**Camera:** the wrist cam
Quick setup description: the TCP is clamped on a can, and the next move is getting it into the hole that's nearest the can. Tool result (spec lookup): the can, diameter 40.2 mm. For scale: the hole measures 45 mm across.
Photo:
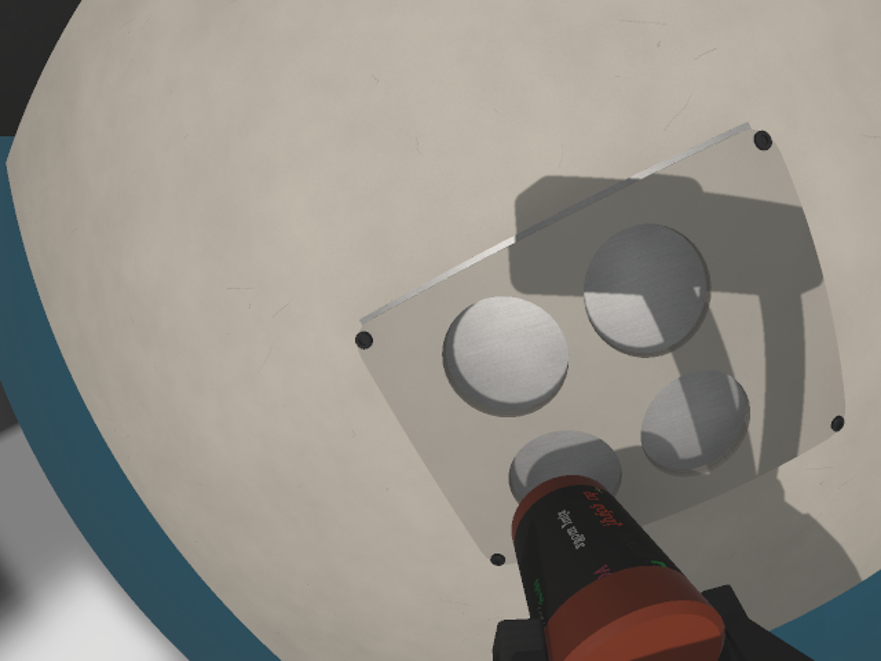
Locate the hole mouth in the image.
(565, 480)

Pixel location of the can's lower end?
(563, 522)

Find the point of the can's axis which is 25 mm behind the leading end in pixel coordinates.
(580, 555)

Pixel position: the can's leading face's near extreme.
(562, 479)

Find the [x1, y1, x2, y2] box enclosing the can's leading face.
[516, 478, 609, 563]

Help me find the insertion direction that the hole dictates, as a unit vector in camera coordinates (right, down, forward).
[0.26, -0.27, 0.93]

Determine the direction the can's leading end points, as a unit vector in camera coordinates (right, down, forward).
[0.05, 0.00, 1.00]

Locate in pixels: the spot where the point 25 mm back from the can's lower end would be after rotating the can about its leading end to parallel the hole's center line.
(561, 571)

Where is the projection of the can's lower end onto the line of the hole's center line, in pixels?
(564, 503)

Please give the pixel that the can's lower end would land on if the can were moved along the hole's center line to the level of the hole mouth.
(564, 499)

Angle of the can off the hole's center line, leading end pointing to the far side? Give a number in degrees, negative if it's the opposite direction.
15

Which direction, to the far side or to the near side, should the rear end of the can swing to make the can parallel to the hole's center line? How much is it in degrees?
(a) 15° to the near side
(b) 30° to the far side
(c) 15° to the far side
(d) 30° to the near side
c

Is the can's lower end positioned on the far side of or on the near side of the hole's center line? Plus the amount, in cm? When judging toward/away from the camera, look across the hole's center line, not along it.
Far side, 0.96 cm

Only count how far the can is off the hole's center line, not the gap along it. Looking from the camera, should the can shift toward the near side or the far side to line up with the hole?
Near side
